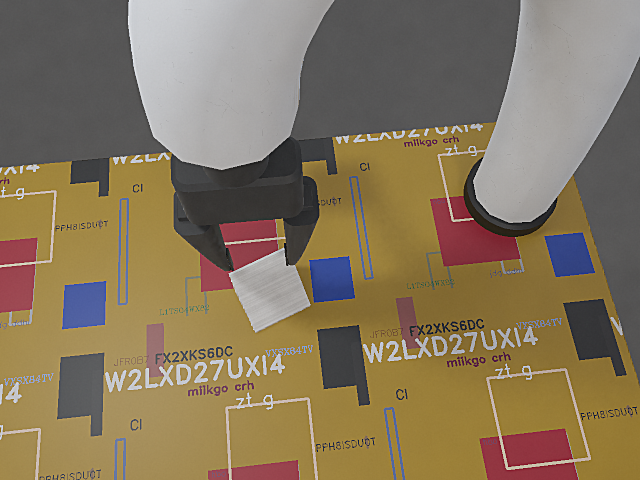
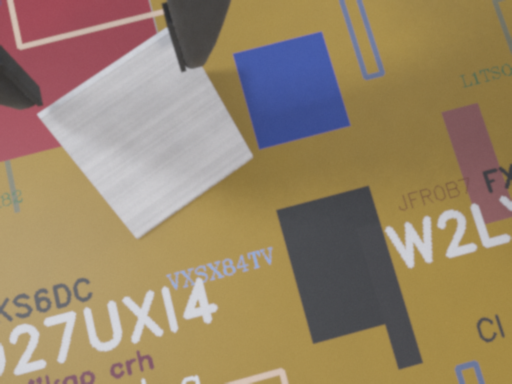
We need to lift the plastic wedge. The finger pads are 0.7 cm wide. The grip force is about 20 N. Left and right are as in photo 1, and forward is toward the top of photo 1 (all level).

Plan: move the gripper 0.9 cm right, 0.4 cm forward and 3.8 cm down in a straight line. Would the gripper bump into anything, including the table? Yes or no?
Yes
